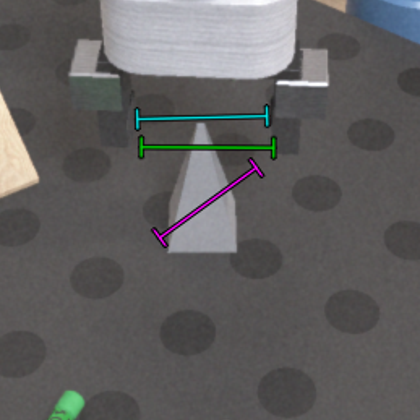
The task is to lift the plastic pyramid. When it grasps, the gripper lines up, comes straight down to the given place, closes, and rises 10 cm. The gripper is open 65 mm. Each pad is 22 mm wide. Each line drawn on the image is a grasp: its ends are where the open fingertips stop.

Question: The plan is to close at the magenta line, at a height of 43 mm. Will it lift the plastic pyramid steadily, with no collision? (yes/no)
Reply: no
